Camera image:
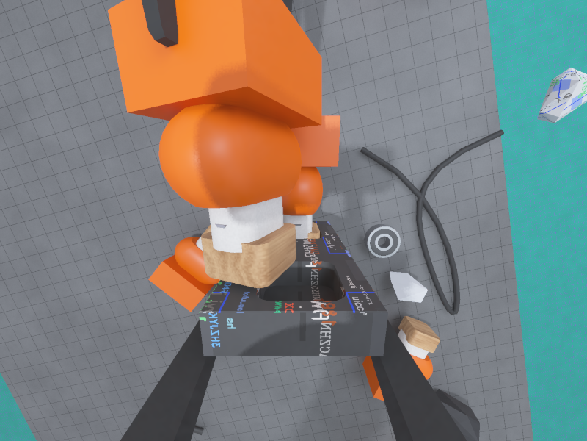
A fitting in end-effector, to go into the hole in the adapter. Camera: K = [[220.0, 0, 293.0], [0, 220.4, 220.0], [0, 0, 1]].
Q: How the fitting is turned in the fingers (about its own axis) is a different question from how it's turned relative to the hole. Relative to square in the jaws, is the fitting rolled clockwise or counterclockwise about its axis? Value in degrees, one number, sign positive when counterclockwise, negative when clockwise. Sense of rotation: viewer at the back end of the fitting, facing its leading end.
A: 0
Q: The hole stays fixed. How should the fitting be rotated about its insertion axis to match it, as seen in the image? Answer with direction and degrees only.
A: counterclockwise 24 degrees
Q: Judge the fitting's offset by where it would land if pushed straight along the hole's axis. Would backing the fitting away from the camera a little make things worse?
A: Yes
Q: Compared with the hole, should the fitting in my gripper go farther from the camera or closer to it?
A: It should go closer to the camera.
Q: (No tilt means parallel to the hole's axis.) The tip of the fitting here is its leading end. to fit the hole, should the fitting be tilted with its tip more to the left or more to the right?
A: left
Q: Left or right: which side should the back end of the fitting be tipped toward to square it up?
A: Right
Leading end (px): [254, 266]
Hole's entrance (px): [300, 277]
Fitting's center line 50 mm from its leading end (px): [243, 134]
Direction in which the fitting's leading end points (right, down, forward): [0.03, 0.97, 0.23]
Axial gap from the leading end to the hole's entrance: 3.1 mm
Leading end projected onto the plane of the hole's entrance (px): [254, 273]
